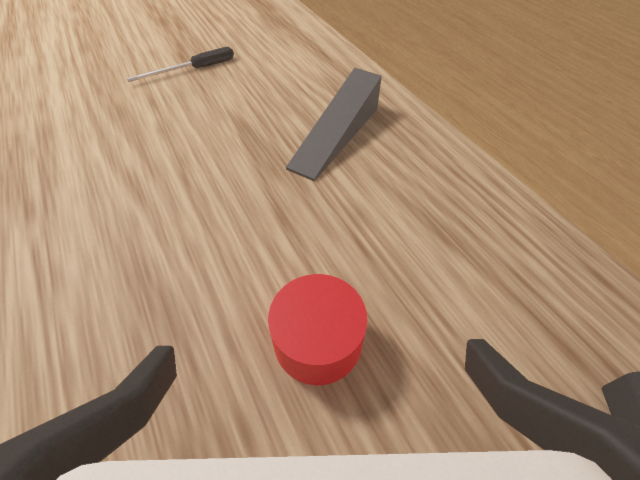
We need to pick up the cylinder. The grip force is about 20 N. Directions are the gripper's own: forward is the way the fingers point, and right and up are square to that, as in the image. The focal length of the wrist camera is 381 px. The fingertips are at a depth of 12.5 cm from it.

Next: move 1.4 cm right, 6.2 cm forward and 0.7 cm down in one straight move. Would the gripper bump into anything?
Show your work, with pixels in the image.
Path of the gripper's tip: (321, 359) to (347, 304)
Height above the table: 8.5 cm to 4.0 cm
Nothing is in the way.
Answer: No.

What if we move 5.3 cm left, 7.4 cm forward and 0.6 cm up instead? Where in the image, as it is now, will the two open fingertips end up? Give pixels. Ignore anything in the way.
(121, 277) and (307, 273)

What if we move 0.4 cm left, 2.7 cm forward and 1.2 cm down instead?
(191, 353) and (426, 348)

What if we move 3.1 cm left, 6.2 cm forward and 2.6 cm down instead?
(162, 345) and (353, 341)

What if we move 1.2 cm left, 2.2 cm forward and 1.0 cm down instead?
(167, 354) and (411, 349)

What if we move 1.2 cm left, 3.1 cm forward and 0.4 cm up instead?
(172, 313) and (407, 308)

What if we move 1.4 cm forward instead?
(189, 341) and (450, 336)

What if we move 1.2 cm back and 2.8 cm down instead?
(170, 463) and (474, 455)
